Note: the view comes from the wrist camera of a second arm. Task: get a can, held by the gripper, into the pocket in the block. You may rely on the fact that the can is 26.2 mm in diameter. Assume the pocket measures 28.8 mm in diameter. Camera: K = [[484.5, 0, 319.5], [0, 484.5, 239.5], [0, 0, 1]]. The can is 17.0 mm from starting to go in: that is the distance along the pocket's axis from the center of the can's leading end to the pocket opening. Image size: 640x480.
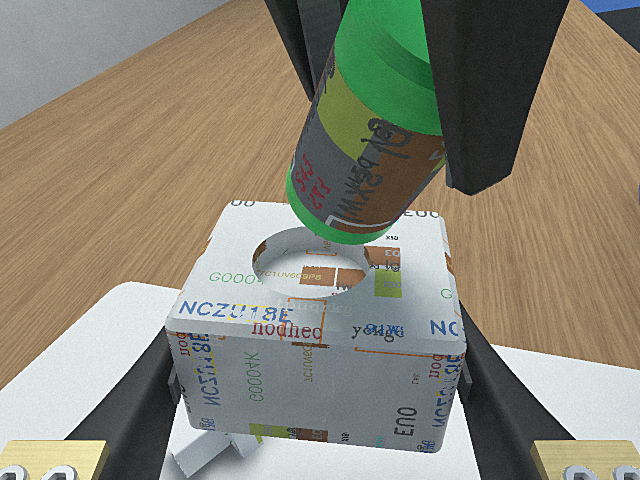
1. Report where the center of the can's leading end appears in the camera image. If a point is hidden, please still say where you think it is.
(341, 195)
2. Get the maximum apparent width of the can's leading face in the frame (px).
98
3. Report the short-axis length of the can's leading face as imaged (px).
80
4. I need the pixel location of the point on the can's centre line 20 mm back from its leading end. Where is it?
(372, 142)
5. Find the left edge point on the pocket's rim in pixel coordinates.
(252, 257)
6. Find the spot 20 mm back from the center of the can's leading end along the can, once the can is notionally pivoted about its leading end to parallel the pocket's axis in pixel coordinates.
(343, 109)
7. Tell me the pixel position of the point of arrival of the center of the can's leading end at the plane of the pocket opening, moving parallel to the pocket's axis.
(339, 256)
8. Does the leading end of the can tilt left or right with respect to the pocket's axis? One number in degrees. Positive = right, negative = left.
-15
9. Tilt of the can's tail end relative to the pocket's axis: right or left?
Right
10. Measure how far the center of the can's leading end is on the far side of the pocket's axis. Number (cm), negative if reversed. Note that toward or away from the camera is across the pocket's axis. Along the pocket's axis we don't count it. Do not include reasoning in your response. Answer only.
0.1
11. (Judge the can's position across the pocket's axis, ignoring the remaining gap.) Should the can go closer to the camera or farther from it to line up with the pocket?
Closer
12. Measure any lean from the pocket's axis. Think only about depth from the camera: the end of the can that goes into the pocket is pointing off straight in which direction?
Away from the camera
